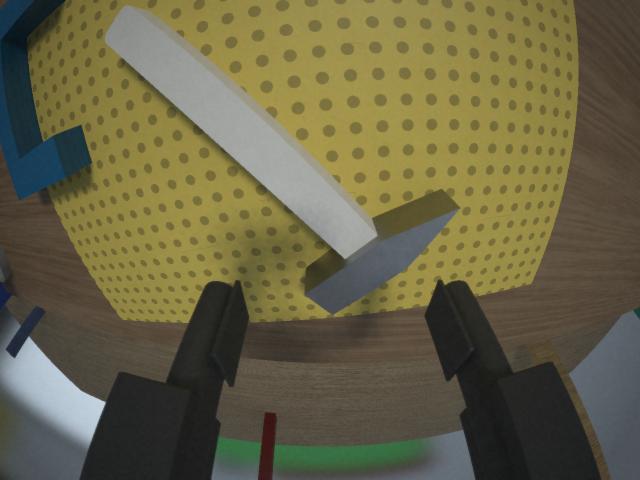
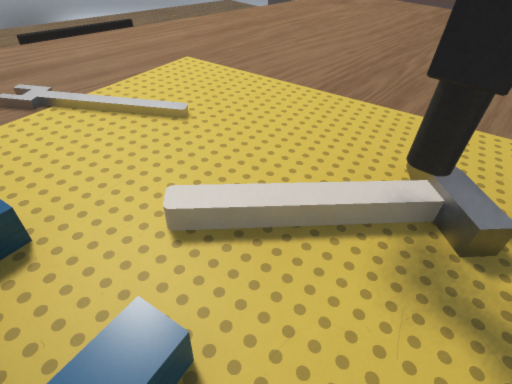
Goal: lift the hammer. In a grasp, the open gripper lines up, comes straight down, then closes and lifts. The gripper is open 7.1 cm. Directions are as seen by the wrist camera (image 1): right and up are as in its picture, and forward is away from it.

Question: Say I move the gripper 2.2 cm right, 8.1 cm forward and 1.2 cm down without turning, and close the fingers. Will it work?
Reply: No

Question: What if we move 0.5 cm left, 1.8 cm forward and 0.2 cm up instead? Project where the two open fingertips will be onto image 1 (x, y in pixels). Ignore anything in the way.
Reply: (245, 285) and (405, 285)

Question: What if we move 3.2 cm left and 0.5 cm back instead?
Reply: (166, 297) and (352, 305)

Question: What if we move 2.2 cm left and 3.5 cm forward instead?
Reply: (223, 283) and (362, 285)
